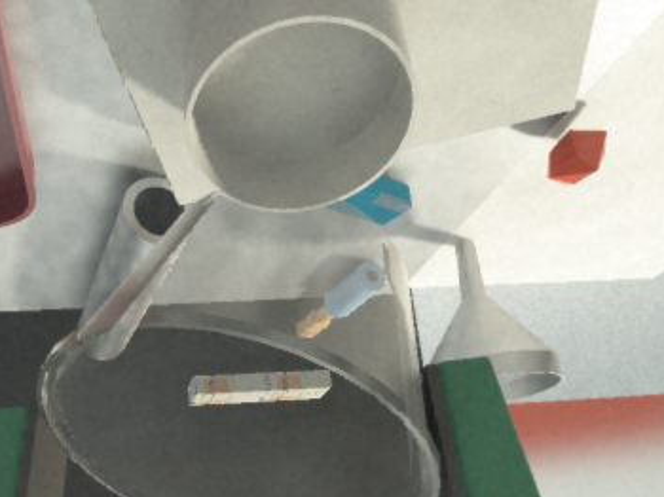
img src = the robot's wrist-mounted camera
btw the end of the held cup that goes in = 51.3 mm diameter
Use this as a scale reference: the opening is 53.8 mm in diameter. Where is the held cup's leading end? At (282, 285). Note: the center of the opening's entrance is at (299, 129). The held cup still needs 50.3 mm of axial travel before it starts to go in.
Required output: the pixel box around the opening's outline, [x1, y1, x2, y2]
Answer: [190, 22, 412, 209]
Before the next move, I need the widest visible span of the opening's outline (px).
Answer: 228
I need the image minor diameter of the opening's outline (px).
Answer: 180
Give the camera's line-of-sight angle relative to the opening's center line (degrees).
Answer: 41.6
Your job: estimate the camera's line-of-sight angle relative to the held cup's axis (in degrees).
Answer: 46.8
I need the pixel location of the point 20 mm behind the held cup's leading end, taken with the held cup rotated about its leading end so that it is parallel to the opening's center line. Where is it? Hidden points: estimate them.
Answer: (289, 367)
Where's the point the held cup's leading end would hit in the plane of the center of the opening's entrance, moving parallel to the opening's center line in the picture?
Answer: (267, 114)
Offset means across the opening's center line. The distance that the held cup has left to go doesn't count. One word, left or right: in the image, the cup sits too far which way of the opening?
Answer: left
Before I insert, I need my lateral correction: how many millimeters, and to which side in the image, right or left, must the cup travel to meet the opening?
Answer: 7.3 mm, right
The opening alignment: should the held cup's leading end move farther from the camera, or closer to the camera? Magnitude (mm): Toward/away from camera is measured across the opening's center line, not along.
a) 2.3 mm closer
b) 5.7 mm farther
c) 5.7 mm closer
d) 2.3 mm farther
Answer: b
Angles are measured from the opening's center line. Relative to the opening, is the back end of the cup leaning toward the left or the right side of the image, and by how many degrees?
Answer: Toward the left side, 16.2 degrees
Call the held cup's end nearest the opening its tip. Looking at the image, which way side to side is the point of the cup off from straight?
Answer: Right
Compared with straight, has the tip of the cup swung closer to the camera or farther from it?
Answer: farther
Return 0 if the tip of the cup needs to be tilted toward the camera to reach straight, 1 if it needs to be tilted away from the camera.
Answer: 0
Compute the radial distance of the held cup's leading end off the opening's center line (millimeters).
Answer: 9.3
